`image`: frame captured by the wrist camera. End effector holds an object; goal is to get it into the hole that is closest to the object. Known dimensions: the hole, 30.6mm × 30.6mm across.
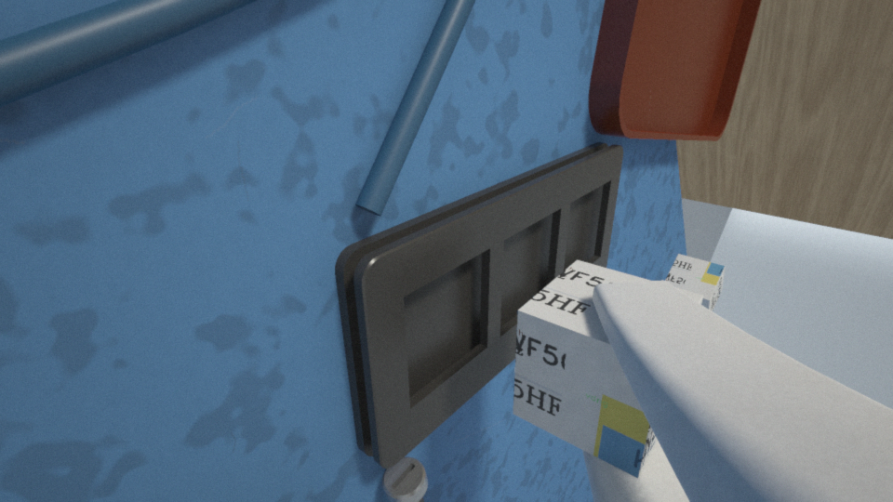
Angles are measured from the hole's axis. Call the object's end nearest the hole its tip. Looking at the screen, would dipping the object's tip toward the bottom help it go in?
No
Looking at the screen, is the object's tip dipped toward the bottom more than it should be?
Yes
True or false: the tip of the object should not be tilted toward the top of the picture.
False
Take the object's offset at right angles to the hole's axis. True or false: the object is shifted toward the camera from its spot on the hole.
False
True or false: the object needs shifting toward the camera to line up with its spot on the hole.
True
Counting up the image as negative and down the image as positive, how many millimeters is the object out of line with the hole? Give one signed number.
-7.4 mm
